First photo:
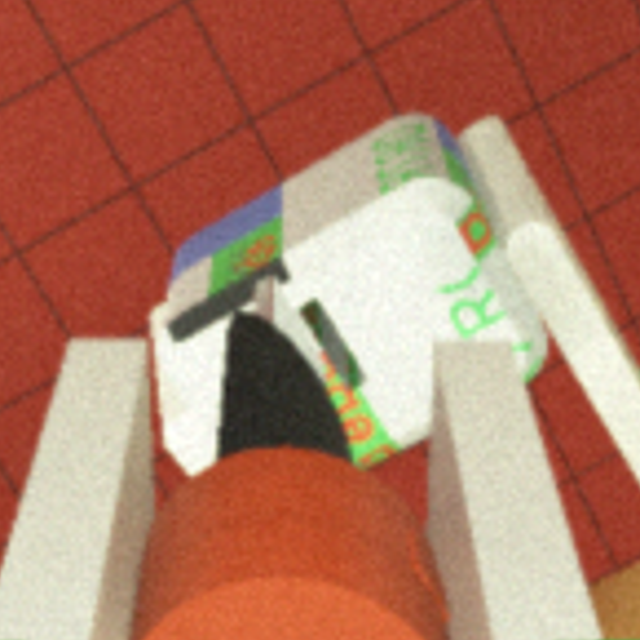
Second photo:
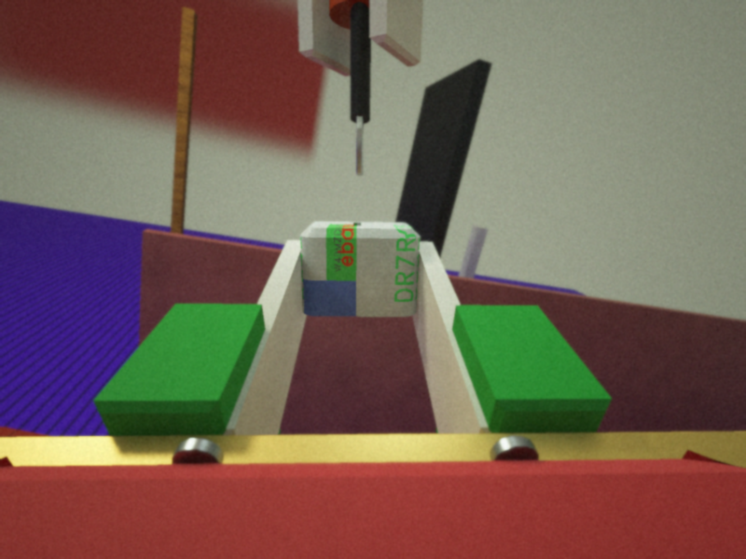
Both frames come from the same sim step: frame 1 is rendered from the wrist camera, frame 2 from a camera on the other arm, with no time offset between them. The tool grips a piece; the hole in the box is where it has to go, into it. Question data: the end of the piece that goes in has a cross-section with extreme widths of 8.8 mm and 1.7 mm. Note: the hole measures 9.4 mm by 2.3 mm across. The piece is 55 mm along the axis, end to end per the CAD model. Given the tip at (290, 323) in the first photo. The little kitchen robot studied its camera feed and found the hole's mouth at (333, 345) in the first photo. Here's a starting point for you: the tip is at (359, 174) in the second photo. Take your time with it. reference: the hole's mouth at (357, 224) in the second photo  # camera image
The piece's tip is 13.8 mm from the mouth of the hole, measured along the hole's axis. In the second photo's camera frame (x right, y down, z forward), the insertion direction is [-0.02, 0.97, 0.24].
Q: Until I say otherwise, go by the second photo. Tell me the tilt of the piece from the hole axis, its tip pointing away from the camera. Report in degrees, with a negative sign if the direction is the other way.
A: 0
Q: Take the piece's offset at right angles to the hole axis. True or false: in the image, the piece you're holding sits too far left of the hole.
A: False
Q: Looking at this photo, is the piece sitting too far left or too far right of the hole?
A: It's sitting too far right.
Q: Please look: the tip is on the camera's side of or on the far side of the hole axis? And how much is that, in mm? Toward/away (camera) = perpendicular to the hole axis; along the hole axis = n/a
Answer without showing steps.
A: Far side, 8 mm
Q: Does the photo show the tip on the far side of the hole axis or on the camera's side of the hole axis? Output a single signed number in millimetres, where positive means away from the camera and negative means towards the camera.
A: +8
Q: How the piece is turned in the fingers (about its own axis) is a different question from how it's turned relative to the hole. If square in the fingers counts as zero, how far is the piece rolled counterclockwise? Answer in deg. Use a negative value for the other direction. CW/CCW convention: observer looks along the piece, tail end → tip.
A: +28
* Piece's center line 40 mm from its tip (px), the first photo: (291, 579)
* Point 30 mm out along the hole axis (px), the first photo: (342, 503)
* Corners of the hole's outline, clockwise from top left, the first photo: (294, 308), (317, 295), (370, 381), (348, 393)
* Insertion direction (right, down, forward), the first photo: [-0.01, -0.44, 0.90]
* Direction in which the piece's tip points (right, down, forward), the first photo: [-0.01, -0.44, 0.90]
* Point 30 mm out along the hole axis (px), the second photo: (357, 109)
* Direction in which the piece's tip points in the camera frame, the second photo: [-0.02, 0.97, 0.24]
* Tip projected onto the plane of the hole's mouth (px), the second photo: (359, 221)
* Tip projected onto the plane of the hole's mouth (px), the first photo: (290, 264)
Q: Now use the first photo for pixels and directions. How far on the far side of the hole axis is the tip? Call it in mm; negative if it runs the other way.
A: -8
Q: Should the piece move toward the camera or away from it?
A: away
